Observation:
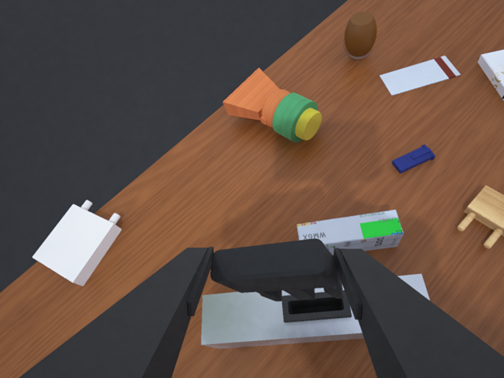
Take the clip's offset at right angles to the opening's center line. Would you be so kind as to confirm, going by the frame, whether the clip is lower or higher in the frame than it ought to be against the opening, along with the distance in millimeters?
Lower, 5.9 mm
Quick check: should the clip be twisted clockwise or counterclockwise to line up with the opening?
counterclockwise
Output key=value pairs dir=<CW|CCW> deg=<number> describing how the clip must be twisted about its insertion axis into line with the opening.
dir=CCW deg=5
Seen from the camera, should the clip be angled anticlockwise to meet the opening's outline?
Yes
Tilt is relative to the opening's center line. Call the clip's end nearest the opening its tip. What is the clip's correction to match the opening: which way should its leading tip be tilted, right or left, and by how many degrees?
Left, 13 degrees
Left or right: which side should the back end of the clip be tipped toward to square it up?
Right
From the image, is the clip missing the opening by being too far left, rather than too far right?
Yes
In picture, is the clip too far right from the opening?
No
